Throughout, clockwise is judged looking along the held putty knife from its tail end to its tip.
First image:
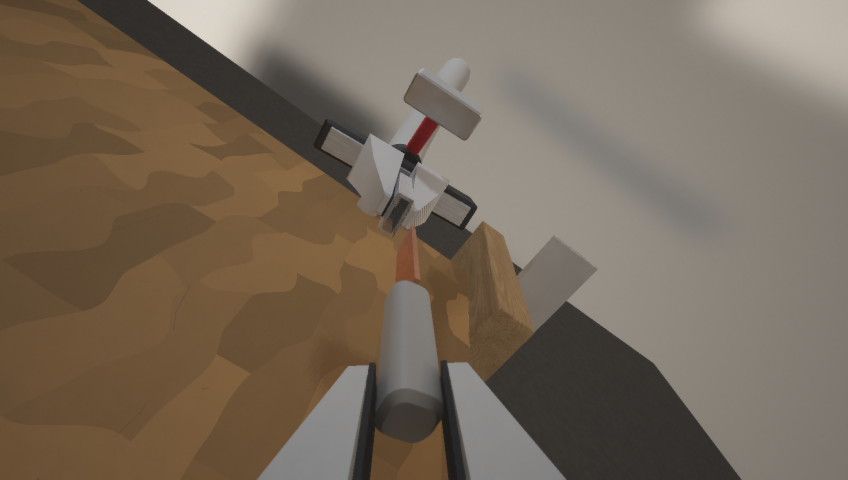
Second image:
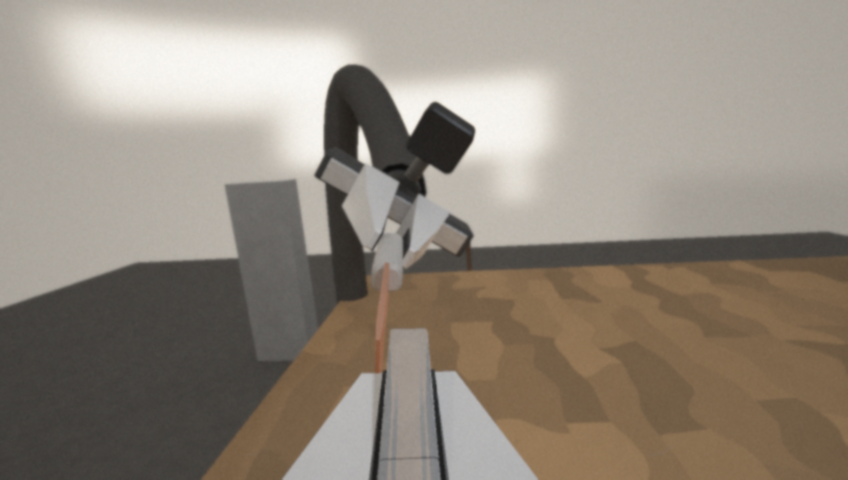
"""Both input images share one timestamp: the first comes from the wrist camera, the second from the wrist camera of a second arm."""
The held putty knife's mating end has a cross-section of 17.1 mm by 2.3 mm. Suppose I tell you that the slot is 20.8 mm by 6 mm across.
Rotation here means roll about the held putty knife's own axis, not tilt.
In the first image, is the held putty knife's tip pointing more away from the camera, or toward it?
Away
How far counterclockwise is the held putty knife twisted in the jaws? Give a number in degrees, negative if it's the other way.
-27
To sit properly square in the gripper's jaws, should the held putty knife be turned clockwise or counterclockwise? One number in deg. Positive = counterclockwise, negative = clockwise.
27
